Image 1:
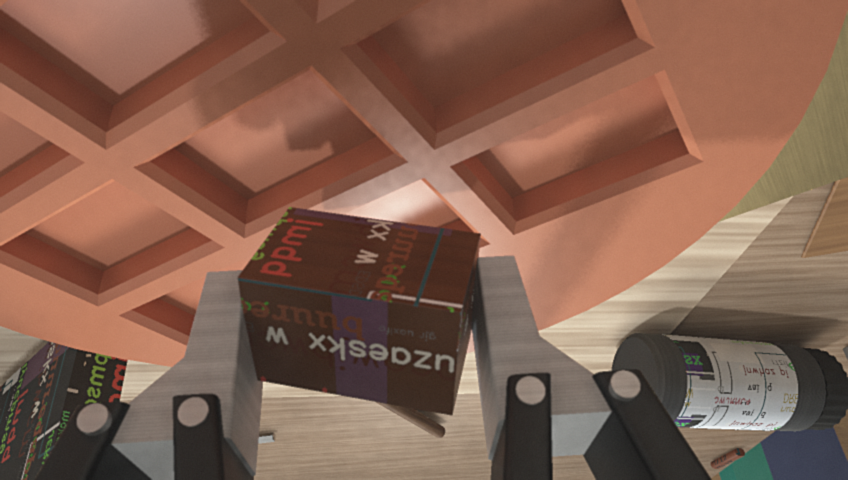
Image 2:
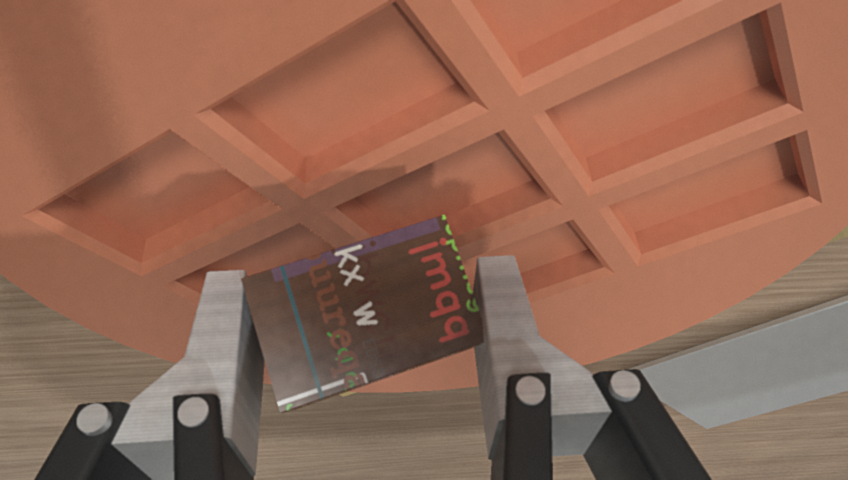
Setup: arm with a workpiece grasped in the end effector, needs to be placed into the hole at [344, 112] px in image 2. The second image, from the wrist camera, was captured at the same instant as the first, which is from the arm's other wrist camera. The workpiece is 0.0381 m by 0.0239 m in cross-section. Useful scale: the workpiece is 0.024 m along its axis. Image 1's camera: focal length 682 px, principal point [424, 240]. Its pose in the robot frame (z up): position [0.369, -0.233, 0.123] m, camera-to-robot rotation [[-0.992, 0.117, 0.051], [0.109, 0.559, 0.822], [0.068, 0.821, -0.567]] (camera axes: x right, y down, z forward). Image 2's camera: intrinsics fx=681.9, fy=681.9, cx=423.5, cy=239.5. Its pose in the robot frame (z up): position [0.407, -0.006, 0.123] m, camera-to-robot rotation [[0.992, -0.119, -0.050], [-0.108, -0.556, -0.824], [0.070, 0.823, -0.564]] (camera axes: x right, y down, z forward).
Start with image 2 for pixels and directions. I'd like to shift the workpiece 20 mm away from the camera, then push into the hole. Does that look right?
No. That move goes the wrong way. Tilt the workpiece's back end 17° left and 21° towards the camera, pivoting on its leading end. Turn it 32° counterclockwise, as seen from its back end. Shift the workpiece 20 mm towards the camera. Then push it straight in.
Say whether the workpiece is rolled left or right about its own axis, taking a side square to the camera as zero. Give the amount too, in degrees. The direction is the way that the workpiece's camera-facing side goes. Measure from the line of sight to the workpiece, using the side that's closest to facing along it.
Right, 2°
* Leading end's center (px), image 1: [383, 269]
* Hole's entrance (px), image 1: [378, 247]
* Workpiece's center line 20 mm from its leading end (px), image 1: [355, 333]
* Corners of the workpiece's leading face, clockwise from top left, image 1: [289, 206], [481, 232], [472, 329], [297, 301]
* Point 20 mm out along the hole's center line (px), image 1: [381, 320]
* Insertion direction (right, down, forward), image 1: [-0.07, -0.82, 0.57]
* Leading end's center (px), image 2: [346, 258]
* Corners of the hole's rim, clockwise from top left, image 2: [209, 116], [396, 8], [475, 109], [305, 190]
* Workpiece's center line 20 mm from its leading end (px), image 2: [378, 356]
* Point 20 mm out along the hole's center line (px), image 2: [344, 196]
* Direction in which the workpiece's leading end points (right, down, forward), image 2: [-0.32, -0.93, 0.18]
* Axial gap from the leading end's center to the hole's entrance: 19 mm
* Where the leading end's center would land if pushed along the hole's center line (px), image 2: [346, 182]
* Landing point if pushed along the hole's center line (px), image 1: [380, 194]
